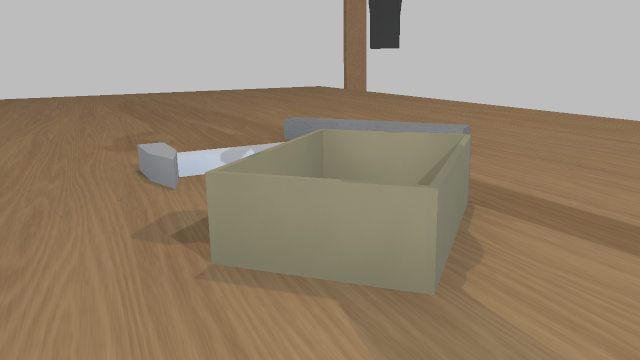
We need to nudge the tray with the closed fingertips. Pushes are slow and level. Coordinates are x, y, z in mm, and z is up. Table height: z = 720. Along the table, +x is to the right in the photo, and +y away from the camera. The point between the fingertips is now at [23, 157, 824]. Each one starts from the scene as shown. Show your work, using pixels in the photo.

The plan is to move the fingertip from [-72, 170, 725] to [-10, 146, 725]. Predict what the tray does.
Center of mass: [361, 200]
Path: [246, 195] to [334, 203]
Looking along the push, its line passes 30 mm left of the center of mass.
Pushing on the left turns it clockwise.
Answer: It slides, and turns clockwise by about 5° (seen from above).

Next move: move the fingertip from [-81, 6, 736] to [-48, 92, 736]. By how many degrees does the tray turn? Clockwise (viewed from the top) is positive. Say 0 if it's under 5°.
Center of mass: [361, 200]
Path: [168, 275] to [269, 211]
Looking along the push, its line passes 43 mm left of the center of mass.
Pushing on the left turns it clockwise.
Answer: 18

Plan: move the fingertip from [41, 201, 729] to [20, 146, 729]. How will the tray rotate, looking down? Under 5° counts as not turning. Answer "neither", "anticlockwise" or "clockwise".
Center of mass: [361, 200]
Path: [399, 176] to [380, 195]
Looking along the push, its line passes 1 mm left of the center of mass.
That leaves almost no lever to turn it.
Answer: neither
